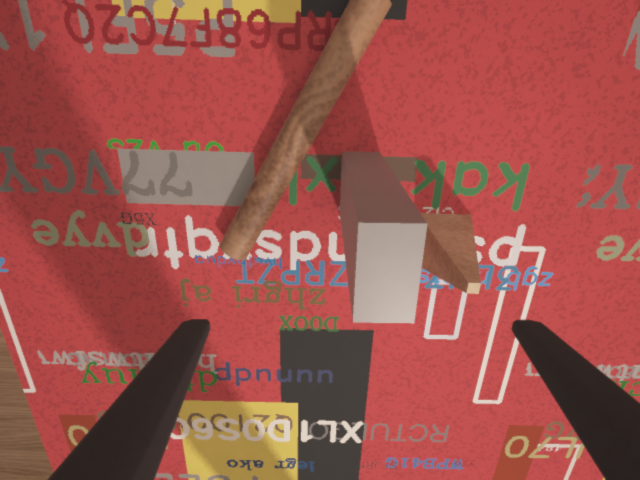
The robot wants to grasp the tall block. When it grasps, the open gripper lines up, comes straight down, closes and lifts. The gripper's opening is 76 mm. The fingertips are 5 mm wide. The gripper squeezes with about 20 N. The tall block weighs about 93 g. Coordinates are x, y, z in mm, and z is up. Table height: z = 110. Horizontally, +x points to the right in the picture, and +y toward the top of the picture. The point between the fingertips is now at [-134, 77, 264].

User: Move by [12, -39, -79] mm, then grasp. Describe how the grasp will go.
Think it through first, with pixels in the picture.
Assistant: Open fingertips: [286, 293] and [446, 293]
Their height above the table: 75 mm
Way in: clear.
Between the pads: nothing. They close 10 mm to the side of it.
Answer: The fingers miss it, and close on air.
